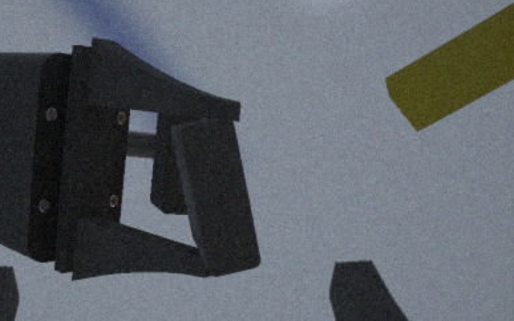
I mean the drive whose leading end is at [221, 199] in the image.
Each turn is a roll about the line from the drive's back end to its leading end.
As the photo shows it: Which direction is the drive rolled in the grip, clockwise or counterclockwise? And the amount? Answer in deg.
counterclockwise, 17°
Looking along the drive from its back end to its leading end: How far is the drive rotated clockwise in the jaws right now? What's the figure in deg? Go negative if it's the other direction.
17
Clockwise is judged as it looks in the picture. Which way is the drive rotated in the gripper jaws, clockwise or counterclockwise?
counterclockwise
